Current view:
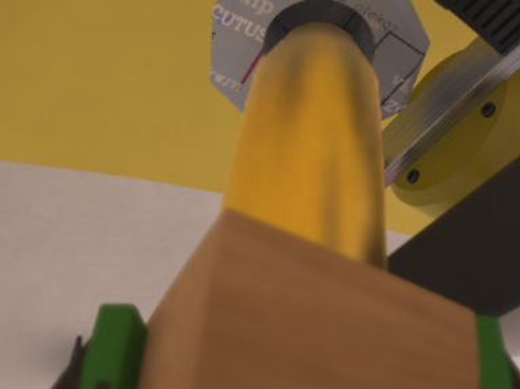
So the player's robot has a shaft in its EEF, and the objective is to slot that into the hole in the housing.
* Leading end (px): (319, 54)
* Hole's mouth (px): (319, 48)
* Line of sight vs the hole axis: 25°
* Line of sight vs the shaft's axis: 31°
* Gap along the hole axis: 4 mm
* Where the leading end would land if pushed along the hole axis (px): (319, 48)
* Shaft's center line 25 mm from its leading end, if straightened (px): (318, 104)
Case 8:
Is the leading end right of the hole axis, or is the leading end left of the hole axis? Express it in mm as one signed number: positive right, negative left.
0
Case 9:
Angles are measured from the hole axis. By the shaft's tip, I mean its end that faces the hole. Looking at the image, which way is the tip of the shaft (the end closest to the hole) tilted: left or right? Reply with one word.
right
